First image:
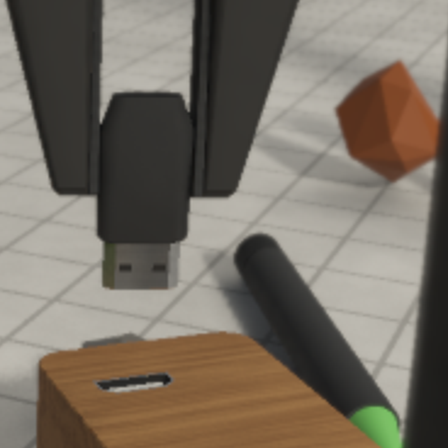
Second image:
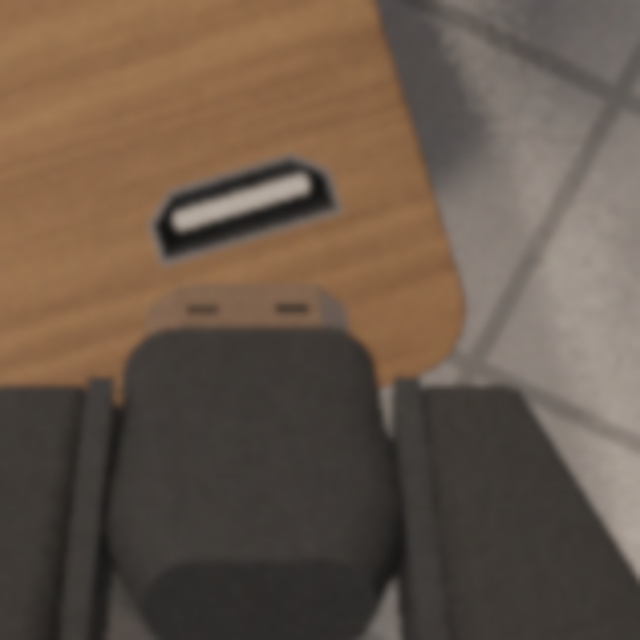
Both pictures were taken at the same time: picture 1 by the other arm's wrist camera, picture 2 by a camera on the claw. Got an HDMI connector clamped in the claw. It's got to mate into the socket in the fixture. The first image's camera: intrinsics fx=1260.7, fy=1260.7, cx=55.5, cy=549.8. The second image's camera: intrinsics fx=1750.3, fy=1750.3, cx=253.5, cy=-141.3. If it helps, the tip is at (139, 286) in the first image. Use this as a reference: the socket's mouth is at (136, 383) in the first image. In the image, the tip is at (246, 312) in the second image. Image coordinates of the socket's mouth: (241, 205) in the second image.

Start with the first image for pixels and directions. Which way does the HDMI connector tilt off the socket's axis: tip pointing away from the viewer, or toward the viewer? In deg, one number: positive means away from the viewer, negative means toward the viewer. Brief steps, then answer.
Tip at (139, 286)
30 mm back along its center line: (146, 117)
If it were straight, that would be at (150, 120)
The difference has a component of 2.5 px away from the viewer
At about 1.47 px/mm, that's 2.5 / 1.47 = 1.7 mm
Its tail end leans asin(1.7 / 30) = 3° that way, so its tip points toward the viewer
Answer: -3
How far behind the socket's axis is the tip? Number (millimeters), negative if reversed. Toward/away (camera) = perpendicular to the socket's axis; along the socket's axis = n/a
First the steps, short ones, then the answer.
The first image: tip at (139, 286), socket at (136, 383)
The second image: tip at (246, 312), socket at (241, 205)
Let g be the gap along the axis, d the offset away from the first image's camera, and s the offset to the right in the first image
s ≈ -0.5 mm
In the first image it looks 17.7 mm out along the axis: 0.9 g + 0.43 d = 17.7
In the second image it looks 7.4 mm out along the axis: 0.33 g + 0.94 d - 0.11 s = 7.4
Solving: g = 19.1 mm, d = 1.1 mm
Answer: +1.1
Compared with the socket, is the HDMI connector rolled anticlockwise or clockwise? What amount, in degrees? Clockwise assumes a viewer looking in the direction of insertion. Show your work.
Across its tip, its midline runs from (102, 286) to (177, 286)
Matched to the socket, that would run from (104, 290) to (174, 282)
So it's rolled about 17° clockwise
Answer: 17 degrees clockwise
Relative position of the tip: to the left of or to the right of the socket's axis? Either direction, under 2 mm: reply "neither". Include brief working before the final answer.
Tip at (139, 286), socket at (136, 383)
Gap along the axis ≈ 19.0 mm
Pushed straight in, it lands at (133, 380)
Its miss has a component of 2.6 px to the left
Scale that way ≈ 5.21 px/mm
Offset = 2.6 / 5.21 = 0.5 mm
Answer: neither
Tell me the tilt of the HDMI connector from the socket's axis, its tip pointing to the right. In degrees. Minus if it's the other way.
+1
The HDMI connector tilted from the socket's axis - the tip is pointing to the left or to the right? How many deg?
1 degree right
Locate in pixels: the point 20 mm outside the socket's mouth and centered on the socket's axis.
(142, 283)
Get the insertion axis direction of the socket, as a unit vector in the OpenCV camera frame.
[-0.03, 0.84, 0.54]
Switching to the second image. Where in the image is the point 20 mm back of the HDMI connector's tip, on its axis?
(253, 463)
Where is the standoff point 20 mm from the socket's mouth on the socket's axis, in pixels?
(240, 301)
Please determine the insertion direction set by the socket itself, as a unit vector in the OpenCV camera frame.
[-0.01, -0.14, 0.99]
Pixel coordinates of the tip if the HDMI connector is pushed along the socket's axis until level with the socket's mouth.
(245, 220)
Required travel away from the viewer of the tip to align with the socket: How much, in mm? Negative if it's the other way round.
-1.2
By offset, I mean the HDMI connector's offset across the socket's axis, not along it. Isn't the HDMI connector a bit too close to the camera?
No
